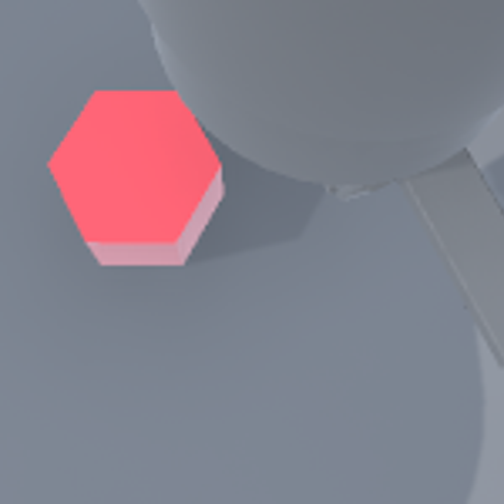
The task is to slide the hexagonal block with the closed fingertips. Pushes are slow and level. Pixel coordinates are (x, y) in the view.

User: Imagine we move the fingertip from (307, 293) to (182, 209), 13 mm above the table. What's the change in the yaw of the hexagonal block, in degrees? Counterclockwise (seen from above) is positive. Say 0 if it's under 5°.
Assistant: 0
